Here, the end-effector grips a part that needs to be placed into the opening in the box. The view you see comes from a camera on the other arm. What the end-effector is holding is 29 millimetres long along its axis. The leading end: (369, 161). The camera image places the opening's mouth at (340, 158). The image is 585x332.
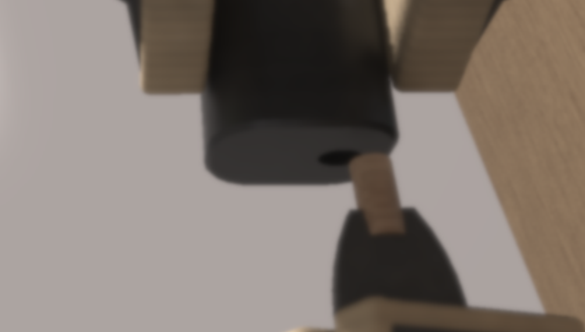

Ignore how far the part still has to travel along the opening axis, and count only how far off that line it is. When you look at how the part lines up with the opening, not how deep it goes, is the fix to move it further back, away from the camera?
Yes
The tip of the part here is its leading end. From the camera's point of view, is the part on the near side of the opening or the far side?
The near side.
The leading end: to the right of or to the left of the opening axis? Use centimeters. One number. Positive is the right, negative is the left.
0.32
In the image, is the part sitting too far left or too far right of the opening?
Right
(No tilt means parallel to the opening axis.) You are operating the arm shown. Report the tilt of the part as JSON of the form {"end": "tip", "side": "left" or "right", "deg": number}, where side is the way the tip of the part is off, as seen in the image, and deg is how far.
{"end": "tip", "side": "left", "deg": 3}
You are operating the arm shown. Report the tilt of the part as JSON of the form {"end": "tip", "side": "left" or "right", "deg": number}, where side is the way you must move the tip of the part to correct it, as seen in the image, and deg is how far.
{"end": "tip", "side": "right", "deg": 3}
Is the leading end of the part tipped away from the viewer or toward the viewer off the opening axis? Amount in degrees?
1° away
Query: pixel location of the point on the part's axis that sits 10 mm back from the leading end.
(387, 249)
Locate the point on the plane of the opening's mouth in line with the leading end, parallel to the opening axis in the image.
(366, 139)
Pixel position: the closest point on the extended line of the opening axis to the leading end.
(342, 179)
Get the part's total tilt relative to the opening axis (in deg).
3
